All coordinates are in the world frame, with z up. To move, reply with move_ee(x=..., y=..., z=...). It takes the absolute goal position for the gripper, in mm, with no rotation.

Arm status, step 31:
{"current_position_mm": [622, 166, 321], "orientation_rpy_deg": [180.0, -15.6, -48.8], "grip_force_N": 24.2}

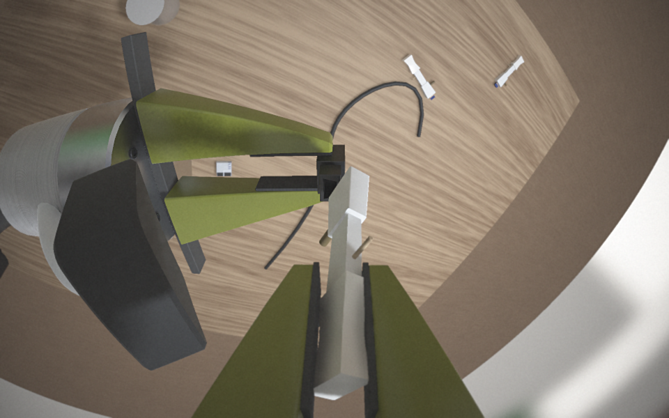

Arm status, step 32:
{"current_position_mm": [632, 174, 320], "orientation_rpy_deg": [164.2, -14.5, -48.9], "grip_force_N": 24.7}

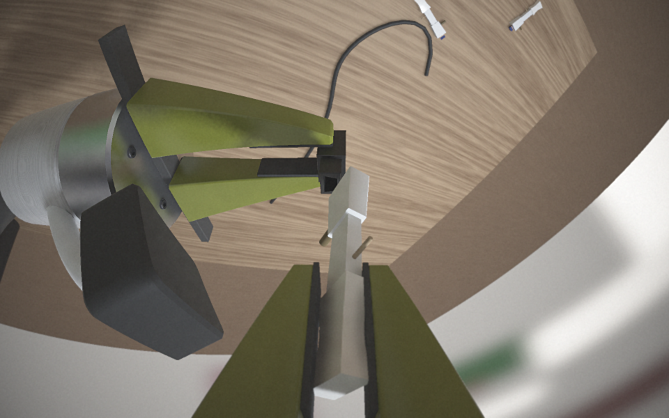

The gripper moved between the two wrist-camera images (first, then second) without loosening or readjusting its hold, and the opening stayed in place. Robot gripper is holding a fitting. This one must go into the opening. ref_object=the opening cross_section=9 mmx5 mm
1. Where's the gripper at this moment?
[632, 174, 320]

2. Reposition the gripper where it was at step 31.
move_ee(x=622, y=166, z=321)

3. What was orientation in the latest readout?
[164.2, -14.5, -48.9]
